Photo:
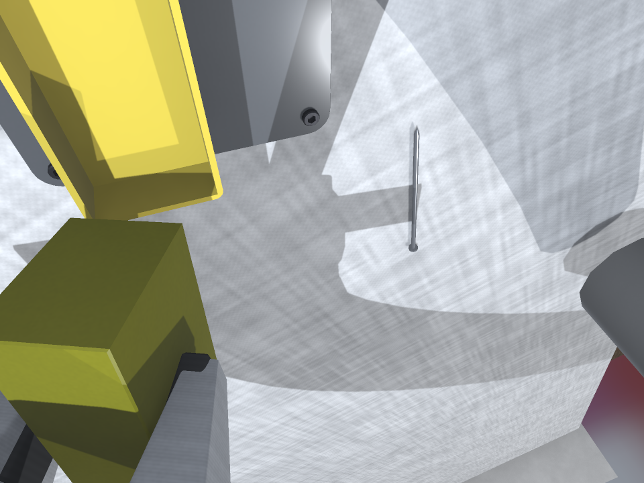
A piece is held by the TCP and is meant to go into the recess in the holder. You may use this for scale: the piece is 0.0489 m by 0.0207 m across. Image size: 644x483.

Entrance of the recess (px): (111, 94)
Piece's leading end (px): (159, 313)
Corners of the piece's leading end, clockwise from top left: (71, 216), (182, 222), (224, 386), (142, 379)
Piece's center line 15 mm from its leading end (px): (128, 374)
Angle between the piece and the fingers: 10°
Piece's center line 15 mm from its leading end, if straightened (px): (168, 379)
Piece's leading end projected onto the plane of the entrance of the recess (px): (152, 264)
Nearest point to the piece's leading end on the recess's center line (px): (116, 147)
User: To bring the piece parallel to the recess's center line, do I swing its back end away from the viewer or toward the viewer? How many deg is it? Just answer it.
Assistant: Away, 8°
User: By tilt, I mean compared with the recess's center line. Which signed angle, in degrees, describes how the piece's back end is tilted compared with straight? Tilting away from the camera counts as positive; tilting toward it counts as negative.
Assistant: -8°
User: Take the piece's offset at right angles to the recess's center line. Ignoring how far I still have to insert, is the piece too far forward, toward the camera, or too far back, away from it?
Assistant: It's too far back.
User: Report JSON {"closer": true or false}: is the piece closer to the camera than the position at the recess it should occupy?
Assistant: {"closer": false}
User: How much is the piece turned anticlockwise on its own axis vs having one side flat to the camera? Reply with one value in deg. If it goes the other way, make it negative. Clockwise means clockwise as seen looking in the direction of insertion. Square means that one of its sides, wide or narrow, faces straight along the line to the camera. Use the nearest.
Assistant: 30
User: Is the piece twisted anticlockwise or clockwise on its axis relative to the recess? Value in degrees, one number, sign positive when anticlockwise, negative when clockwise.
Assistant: -1
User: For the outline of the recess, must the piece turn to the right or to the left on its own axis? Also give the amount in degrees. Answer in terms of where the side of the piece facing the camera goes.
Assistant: Left, 1°
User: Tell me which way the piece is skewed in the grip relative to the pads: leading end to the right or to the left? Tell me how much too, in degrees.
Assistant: 0°
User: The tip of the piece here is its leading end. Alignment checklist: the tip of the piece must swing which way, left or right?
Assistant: left
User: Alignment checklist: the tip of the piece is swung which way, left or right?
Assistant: right
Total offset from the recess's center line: 43.4 mm
